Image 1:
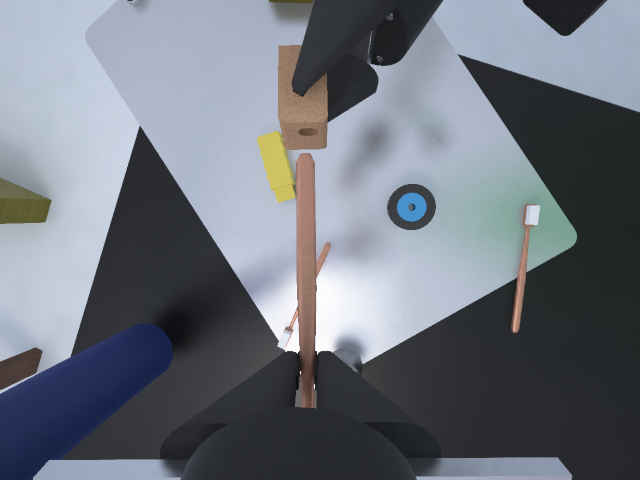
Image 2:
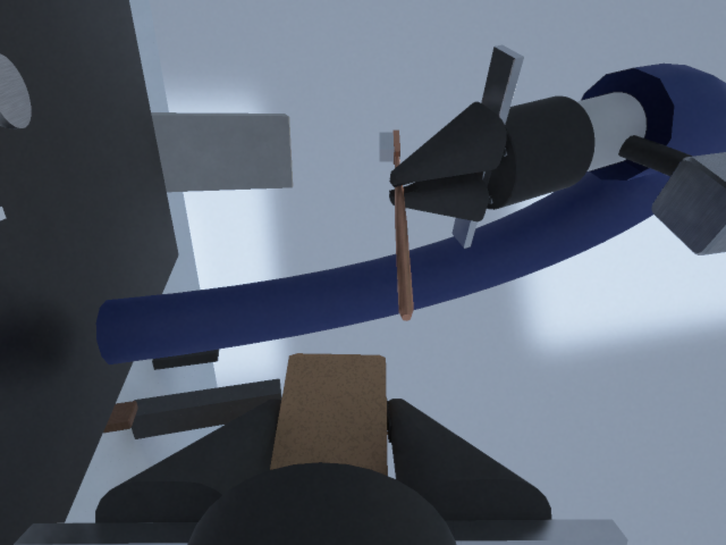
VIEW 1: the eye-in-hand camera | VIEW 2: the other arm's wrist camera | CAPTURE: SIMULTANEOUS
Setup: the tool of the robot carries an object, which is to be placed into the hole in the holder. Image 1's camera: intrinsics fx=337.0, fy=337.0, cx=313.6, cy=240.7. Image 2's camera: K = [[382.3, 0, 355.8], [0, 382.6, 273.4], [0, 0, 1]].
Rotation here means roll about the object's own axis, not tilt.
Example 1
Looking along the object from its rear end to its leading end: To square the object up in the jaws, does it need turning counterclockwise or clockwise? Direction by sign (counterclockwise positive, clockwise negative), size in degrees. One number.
0

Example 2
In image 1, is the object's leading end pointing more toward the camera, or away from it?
Away
